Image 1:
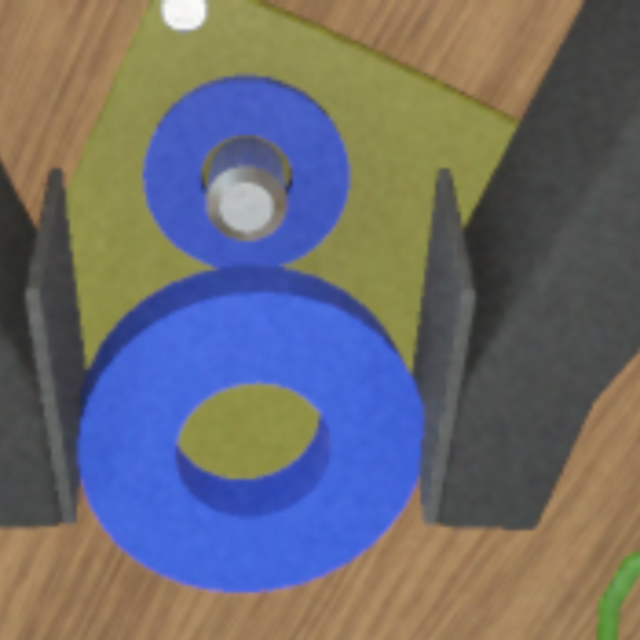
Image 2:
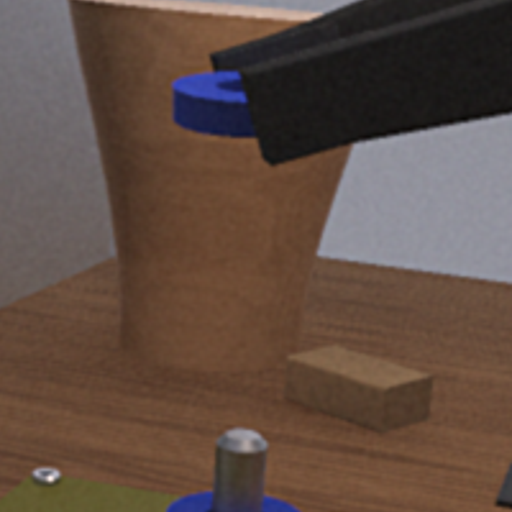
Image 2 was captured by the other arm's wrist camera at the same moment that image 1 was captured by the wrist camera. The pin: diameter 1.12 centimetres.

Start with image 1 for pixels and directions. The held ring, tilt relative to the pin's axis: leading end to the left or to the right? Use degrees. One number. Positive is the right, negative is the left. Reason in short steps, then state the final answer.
Leading end at [245, 416]
10 mm back along its center line: [257, 468]
If it were straight, that would be at [245, 461]
The difference has a component of 11.6 px to the right
At about 11.65 px/mm, that's 11.6 / 11.65 = 1.0 mm
Its tail end leans asin(1.0 / 10) = 6° that way, so its leading end points to the left
Answer: -6
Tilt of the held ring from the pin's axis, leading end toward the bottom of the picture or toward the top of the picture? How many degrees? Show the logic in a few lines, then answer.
Leading end at [245, 416]
10 mm back along its center line: [257, 468]
If it were straight, that would be at [245, 461]
The difference has a component of 7.3 px toward the bottom of the picture
At about 10.31 px/mm, that's 7.3 / 10.31 = 0.7 mm
Its tail end leans asin(0.7 / 10) = 4° that way, so its leading end points toward the top of the picture
Answer: up, 4°
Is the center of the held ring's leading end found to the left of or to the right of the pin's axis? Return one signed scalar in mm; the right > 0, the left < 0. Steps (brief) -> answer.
Leading end at [245, 416], pin at [246, 207]
Gap along the axis ≈ 66.6 mm
Pushed straight on, it lands at [245, 232]
Its miss has a component of 1.1 px to the left
Scale that way ≈ 7.35 px/mm
Offset = 1.1 / 7.35 = 0.1 mm
Answer: -0.1
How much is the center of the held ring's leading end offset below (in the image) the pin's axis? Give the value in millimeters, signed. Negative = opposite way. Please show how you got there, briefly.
Leading end at [245, 416], pin at [246, 207]
Gap along the axis ≈ 66.6 mm
Pushed straight on, it lands at [245, 232]
Its miss has a component of 25.1 px toward the bottom of the picture
Scale that way ≈ 6.77 px/mm
Offset = 25.1 / 6.77 = 3.7 mm
Answer: +3.7
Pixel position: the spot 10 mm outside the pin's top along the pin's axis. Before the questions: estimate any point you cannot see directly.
[246, 225]
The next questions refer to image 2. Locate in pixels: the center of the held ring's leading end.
[249, 121]
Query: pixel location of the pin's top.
[242, 434]
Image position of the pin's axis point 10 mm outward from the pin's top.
[246, 390]
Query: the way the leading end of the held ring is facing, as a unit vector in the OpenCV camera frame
[-0.04, 0.92, 0.39]
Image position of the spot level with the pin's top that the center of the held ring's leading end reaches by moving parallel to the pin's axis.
[225, 434]
